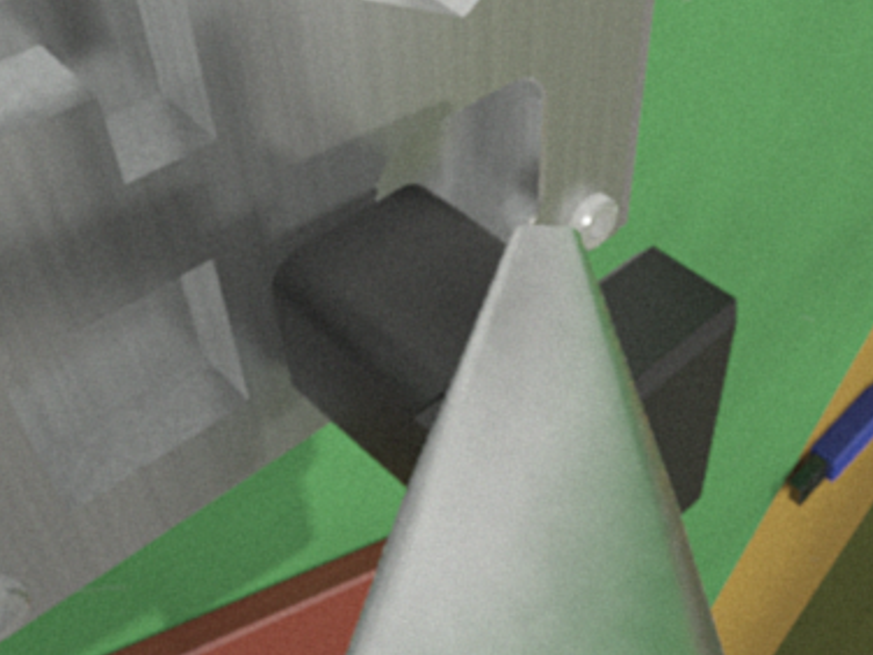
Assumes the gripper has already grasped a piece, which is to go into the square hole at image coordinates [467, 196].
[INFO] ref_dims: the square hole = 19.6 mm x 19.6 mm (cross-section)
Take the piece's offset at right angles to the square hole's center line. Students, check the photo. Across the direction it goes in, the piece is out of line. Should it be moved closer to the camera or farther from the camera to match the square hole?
Farther
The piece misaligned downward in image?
Yes
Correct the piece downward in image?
No
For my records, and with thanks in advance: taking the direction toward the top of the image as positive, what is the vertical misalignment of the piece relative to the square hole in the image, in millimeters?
-12.7 mm
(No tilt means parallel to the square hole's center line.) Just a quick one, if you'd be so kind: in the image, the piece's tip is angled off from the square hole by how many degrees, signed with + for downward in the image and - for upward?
+2°
